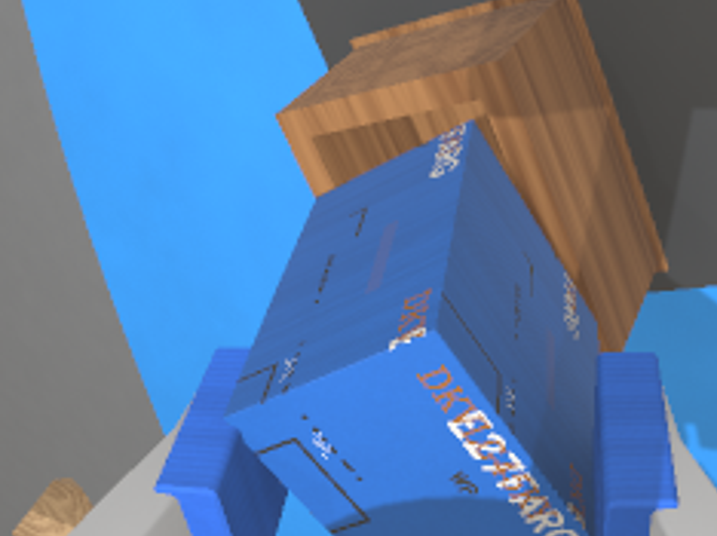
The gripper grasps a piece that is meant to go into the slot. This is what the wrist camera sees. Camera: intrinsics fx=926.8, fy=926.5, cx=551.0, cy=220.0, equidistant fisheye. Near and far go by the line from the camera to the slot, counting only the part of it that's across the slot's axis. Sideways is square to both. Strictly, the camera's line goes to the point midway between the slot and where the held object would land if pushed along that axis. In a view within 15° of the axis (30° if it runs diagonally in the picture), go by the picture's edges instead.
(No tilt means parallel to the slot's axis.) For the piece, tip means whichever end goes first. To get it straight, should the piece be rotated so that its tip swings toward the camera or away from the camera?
Toward the camera

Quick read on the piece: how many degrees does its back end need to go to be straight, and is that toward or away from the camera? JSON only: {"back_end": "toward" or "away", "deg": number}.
{"back_end": "away", "deg": 13}

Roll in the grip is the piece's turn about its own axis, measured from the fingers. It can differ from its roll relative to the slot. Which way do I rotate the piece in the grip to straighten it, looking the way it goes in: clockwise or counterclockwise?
clockwise

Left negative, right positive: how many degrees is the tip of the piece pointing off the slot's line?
-14°

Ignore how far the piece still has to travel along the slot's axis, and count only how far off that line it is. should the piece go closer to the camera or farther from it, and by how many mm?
farther from the camera, 8.1 mm

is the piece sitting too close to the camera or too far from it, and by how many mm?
too close to the camera, 8.1 mm

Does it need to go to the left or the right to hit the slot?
left

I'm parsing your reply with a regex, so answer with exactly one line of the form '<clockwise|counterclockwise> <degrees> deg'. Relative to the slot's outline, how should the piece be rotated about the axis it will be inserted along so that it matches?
clockwise 8 deg

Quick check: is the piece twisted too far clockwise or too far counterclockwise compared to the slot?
counterclockwise
